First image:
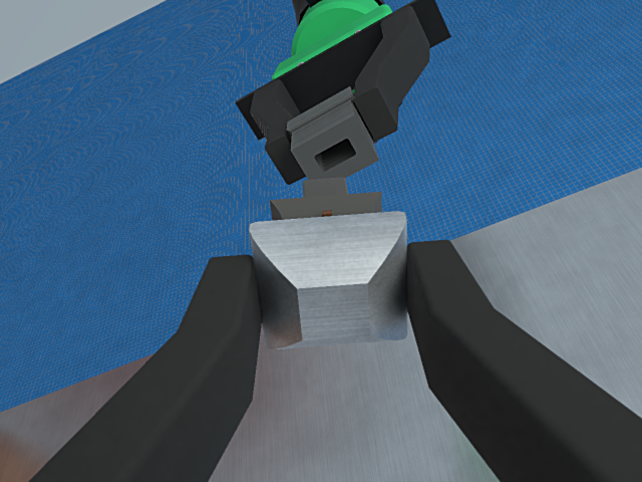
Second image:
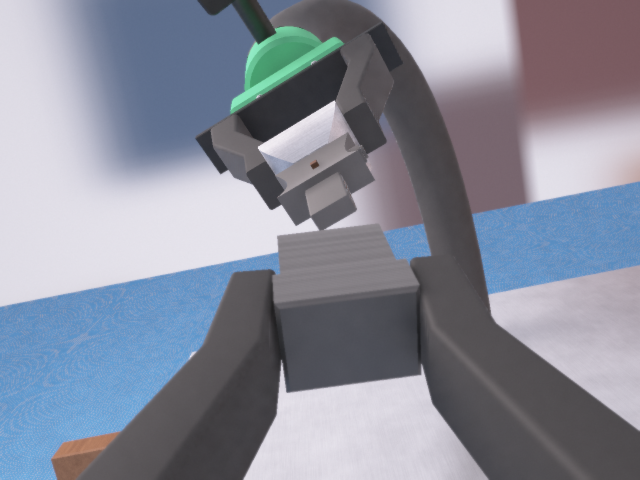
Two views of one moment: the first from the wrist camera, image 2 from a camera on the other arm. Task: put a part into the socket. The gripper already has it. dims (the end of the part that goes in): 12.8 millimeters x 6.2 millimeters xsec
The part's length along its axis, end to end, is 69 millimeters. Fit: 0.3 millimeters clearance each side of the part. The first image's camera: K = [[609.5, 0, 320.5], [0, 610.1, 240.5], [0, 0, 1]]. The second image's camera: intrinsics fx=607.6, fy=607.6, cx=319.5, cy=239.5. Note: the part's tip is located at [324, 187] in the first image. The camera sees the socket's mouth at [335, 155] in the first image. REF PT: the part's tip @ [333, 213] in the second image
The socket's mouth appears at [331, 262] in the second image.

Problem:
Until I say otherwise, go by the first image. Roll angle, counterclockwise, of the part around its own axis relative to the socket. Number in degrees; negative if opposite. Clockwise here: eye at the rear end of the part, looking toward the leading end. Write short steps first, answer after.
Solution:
Across its leading end, its midline runs from [304, 189] to [345, 186]
Matched to the socket, that would run from [307, 196] to [342, 178]
So it's rolled about 25° clockwise
Answer: -25

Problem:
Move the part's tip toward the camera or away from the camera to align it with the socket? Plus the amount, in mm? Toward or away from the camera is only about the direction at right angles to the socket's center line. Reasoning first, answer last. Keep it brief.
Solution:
The first image: leading end at [324, 187], socket at [335, 155]
The second image: leading end at [333, 213], socket at [331, 262]
Let g be the gap along the axis, d the offset away from the first image's camera, and s the offset to the right in the first image
s ≈ -4.3 mm
In the first image it looks 9.1 mm out along the axis: 0.32 g + 0.95 d + 0.03 s = 9.1
In the second image it looks 13.6 mm out along the axis: 0.46 g - 0.86 d - 0.23 s = 13.6
Solving: g = 28.0 mm, d = 0.3 mm
Answer: Toward, 0.3 mm

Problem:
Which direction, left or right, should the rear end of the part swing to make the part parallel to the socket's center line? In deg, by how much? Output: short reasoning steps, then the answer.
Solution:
Leading end at [324, 187]
50 mm back along its center line: [330, 267]
If it were straight, that would be at [330, 267]
The difference has a component of 0.0 px left
At about 4.4 px/mm, that's 0.0 / 4.4 = 0.0 mm
Its rear end leans asin(0.0 / 50) = 0° that way
Answer: 0°

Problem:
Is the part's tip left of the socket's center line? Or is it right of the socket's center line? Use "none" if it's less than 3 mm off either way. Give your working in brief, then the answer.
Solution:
Leading end at [324, 187], socket at [335, 155]
Gap along the axis ≈ 28.1 mm
Pushed straight in, it lands at [322, 157]
Its miss has a component of 12.7 px left
Scale that way ≈ 2.92 px/mm
Offset = 12.7 / 2.92 = 4.3 mm
Answer: Left

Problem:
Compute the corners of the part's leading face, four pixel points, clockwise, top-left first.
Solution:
[303, 179], [344, 176], [345, 195], [305, 198]

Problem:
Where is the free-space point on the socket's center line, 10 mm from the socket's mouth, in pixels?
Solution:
[336, 165]

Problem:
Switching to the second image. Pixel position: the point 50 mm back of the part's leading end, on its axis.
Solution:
[317, 162]

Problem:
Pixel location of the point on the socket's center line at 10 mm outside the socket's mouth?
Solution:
[326, 245]

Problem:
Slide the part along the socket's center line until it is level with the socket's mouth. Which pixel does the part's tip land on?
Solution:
[347, 255]
